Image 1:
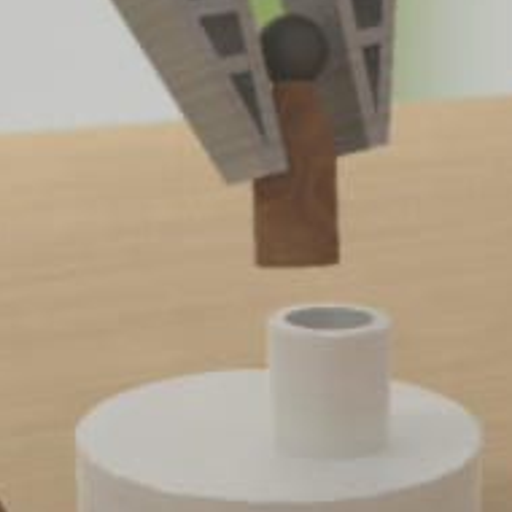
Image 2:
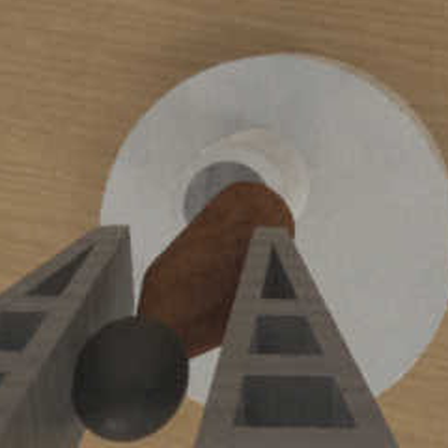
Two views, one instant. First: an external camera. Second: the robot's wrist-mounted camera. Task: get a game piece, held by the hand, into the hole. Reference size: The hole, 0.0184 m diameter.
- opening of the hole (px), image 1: [329, 318]
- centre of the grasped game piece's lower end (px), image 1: [297, 265]
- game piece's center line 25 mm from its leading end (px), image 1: [293, 140]
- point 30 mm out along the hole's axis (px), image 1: [329, 171]
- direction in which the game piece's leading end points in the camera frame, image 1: [0.02, 1.00, -0.08]
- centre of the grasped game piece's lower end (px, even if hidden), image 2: [252, 222]
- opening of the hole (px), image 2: [227, 207]
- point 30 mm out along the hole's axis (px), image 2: [177, 249]
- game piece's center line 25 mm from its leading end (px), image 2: [192, 299]
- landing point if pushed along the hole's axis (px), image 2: [267, 207]
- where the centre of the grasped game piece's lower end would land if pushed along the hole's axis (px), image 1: [297, 324]
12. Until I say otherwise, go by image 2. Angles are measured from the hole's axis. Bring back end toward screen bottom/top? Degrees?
Toward screen top, 14°
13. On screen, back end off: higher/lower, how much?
Lower, 14°
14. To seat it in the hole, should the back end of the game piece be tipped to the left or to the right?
right
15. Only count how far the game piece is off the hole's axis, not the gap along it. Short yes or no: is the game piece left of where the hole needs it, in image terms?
No
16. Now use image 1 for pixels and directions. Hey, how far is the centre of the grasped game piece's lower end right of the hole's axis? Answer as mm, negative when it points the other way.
-6.3
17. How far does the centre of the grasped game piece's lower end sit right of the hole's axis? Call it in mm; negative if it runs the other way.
-6.3
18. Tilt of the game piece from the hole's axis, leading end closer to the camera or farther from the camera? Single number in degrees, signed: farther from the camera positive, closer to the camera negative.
-16
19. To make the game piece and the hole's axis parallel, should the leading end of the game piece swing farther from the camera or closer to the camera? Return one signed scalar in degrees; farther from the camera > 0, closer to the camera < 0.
16
